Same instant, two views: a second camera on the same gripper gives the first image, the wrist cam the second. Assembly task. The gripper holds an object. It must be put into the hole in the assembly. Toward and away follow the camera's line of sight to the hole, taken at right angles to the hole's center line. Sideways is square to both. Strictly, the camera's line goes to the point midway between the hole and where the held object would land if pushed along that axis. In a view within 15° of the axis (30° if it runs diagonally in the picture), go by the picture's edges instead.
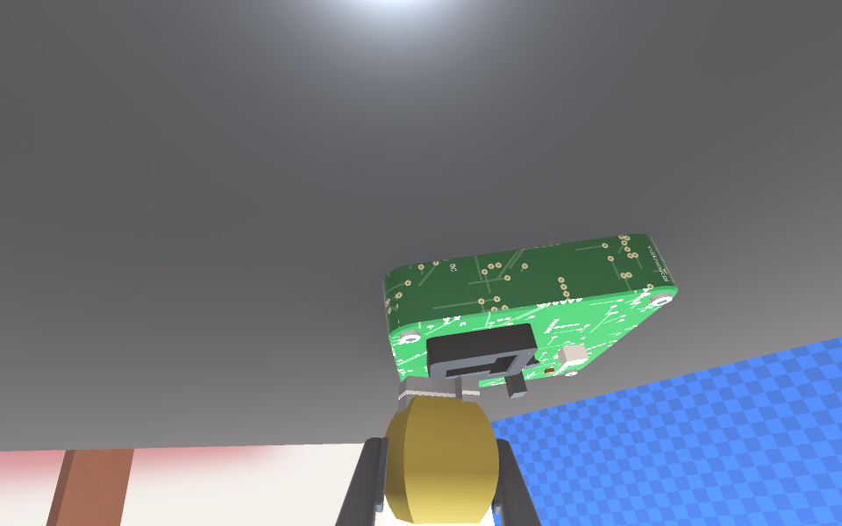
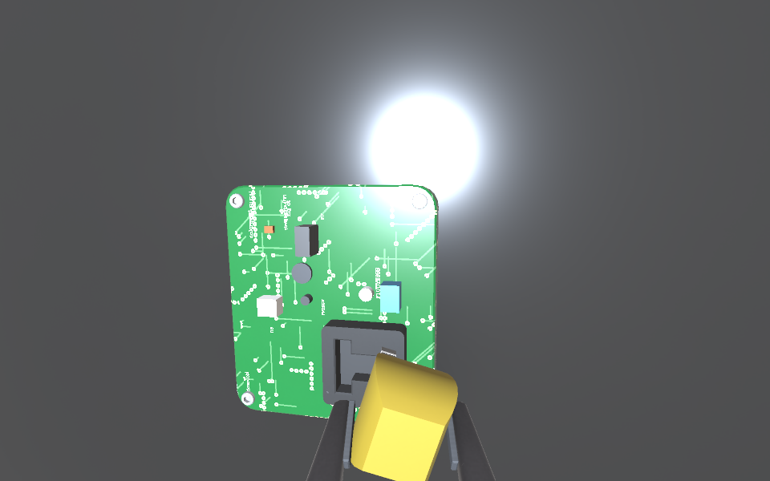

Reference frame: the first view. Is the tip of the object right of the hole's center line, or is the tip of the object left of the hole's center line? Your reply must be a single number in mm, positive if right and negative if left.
-13
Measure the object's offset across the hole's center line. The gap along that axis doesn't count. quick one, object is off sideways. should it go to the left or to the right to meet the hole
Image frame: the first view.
to the right
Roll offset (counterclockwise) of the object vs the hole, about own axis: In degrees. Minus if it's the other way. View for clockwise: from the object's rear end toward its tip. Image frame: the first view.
-17
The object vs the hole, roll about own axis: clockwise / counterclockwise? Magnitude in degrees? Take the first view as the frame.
Clockwise, 17°
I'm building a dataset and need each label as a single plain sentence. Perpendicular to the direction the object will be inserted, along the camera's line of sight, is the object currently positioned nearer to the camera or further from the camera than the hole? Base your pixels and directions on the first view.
It is positioned nearer to the camera.
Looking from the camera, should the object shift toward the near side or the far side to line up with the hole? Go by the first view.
Far side
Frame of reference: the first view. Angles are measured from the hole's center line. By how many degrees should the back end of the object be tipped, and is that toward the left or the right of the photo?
9°, toward the right.
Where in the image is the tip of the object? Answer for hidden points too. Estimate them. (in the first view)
(434, 381)
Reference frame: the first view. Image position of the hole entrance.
(479, 369)
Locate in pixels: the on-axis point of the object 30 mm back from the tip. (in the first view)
(435, 506)
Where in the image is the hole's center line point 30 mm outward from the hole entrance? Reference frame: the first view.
(505, 487)
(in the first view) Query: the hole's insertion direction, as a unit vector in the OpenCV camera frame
[-0.15, -0.86, 0.49]
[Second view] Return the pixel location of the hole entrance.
(362, 368)
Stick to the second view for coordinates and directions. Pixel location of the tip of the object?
(400, 379)
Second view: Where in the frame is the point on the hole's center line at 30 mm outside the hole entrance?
(334, 423)
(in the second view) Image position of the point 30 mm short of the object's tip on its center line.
(402, 440)
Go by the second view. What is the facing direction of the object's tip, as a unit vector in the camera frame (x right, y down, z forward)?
[0.02, -0.13, 0.99]
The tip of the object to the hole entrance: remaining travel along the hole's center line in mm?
2 mm
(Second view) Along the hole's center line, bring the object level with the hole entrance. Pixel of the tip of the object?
(401, 376)
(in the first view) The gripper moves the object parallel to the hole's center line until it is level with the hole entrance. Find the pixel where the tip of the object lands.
(433, 375)
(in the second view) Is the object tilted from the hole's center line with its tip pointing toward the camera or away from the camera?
Away
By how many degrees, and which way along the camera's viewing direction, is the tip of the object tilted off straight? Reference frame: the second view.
3° away from the camera
